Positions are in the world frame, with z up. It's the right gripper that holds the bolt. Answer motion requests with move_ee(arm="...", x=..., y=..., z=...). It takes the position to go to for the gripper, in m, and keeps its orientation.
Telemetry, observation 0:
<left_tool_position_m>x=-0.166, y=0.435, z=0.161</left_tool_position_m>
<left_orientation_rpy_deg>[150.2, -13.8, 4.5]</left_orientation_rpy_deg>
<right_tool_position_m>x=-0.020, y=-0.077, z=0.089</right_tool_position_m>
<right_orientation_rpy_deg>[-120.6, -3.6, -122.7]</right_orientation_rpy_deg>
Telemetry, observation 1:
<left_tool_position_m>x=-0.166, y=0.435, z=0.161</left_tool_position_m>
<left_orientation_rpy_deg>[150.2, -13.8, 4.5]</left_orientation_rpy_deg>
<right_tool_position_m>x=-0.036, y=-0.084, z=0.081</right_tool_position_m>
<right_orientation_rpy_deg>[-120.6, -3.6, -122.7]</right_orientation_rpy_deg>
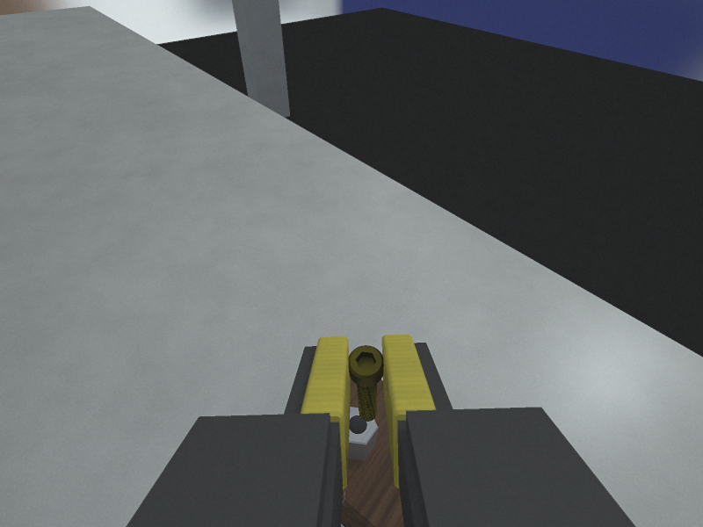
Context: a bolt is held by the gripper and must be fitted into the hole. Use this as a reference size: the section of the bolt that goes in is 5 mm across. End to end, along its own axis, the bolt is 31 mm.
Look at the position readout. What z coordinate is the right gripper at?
0.081 m
